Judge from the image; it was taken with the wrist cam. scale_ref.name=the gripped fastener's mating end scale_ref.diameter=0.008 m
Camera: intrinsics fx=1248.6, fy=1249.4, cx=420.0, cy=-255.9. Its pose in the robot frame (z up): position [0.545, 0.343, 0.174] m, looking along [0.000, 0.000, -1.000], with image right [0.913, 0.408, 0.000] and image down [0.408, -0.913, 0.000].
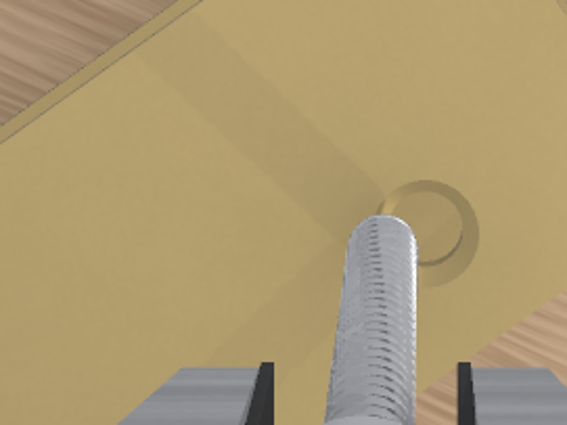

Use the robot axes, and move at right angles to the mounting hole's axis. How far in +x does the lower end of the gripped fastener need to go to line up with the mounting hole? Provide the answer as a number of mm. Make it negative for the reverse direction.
4

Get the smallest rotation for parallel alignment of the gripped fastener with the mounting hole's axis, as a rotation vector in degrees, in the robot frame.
[-4, -1, 0]

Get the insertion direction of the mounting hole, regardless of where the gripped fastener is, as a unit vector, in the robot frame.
[0.00, 0.00, -1.00]

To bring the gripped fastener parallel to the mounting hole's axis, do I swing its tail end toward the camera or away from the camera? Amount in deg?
4 degrees toward

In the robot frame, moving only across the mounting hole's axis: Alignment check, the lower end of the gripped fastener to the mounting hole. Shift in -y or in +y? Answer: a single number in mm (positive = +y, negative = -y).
2

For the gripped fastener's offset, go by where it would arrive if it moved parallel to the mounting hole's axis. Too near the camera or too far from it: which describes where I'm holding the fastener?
Too far from it.

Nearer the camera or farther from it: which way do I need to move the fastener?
Nearer the camera.

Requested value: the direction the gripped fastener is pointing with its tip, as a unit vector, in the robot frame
[-0.02, 0.07, -1.00]

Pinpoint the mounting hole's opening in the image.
(425, 234)

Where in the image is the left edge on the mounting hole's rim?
(387, 232)

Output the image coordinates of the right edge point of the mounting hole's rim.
(463, 235)

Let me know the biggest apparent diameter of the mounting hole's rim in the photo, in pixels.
76

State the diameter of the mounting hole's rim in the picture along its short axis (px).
75

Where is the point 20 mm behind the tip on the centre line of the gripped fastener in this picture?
(375, 346)

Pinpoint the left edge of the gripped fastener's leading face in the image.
(348, 245)

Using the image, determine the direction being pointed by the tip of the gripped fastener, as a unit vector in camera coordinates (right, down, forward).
[0.01, -0.08, 1.00]

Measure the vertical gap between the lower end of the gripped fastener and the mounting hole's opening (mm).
2

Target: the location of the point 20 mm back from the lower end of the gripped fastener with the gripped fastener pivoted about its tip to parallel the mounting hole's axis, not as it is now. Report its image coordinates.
(376, 330)

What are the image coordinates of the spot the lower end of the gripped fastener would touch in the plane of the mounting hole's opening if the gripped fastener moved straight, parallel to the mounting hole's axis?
(383, 238)
